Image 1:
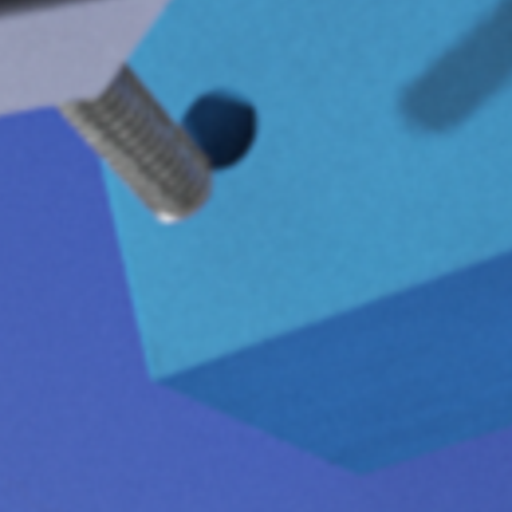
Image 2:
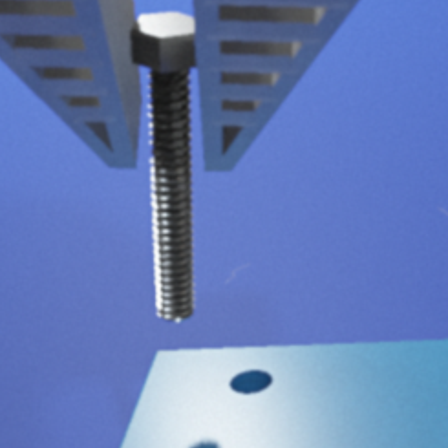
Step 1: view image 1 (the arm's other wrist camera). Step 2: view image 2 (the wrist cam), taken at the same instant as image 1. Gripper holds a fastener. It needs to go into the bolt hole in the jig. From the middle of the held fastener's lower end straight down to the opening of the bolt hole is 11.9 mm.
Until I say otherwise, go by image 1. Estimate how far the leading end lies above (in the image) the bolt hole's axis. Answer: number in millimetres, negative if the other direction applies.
-8.1

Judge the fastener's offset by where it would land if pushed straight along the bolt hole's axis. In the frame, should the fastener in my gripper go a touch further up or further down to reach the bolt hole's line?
up

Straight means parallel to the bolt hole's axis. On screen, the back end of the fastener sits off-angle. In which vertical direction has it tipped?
Up
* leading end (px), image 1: (181, 189)
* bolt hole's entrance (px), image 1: (218, 129)
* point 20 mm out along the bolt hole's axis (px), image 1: (91, 32)
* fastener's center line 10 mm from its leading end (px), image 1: (118, 115)
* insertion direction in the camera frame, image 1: [0.43, 0.10, 0.90]
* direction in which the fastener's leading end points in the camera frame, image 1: [0.40, 0.27, 0.87]
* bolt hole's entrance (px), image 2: (250, 381)
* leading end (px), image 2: (176, 312)
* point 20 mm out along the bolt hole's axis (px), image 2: (230, 252)
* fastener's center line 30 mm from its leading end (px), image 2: (170, 93)
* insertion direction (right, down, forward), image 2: [0.13, 0.81, 0.57]
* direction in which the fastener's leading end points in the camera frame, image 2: [-0.03, 0.76, 0.65]
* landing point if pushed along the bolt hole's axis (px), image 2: (191, 385)
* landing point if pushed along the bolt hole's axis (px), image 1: (251, 236)

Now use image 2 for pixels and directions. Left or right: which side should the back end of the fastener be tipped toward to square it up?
Left

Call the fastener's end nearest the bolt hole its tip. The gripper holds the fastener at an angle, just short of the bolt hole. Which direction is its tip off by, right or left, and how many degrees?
Left, 8.2 degrees
